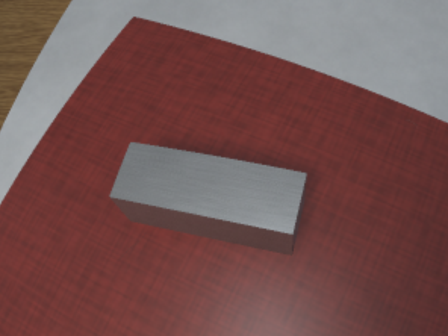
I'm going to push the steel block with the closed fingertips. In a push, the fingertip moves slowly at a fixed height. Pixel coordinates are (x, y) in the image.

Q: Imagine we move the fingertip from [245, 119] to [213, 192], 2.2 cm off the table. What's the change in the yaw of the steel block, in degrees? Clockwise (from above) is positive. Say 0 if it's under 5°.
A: 0
